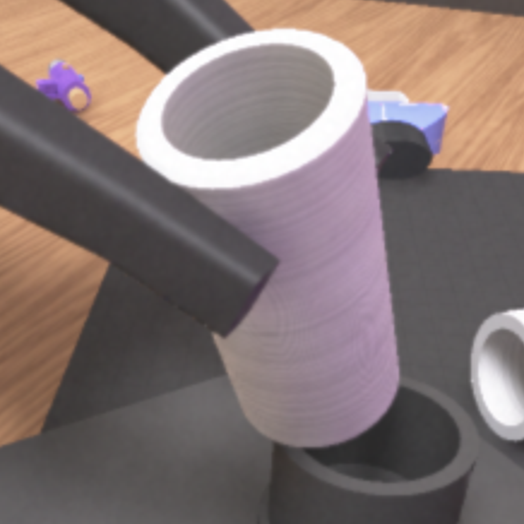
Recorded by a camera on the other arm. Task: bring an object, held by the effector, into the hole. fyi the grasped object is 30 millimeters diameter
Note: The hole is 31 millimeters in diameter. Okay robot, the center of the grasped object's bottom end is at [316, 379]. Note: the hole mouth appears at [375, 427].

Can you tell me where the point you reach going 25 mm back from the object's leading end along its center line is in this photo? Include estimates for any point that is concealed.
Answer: [293, 287]
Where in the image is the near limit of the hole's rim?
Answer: [370, 481]
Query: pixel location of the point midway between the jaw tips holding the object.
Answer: [317, 233]
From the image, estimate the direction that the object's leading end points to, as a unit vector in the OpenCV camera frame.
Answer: [0.26, 0.51, 0.82]
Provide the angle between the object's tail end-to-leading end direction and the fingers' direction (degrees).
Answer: 61°
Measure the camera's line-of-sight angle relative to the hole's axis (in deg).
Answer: 53°
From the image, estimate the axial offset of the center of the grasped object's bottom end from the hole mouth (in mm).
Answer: 6 mm
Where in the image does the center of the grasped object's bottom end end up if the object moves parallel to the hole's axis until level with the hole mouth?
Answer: [314, 406]
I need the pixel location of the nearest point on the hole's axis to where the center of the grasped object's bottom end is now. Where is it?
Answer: [379, 400]
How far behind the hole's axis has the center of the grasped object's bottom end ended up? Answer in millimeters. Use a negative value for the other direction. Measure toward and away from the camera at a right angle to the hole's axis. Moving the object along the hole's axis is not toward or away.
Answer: +4
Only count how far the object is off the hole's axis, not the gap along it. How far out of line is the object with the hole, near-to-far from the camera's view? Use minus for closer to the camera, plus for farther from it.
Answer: +4 mm
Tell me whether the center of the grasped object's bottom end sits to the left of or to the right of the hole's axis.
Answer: Left
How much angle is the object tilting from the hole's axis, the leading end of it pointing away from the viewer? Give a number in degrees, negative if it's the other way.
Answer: +21
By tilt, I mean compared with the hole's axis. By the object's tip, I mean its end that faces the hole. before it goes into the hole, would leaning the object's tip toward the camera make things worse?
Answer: no
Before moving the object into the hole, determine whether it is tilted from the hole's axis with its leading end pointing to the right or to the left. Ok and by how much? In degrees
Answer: Right, 11°
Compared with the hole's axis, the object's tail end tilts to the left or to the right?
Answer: Left
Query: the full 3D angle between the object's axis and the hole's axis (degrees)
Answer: 24°
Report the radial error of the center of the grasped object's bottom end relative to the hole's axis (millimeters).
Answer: 13 mm
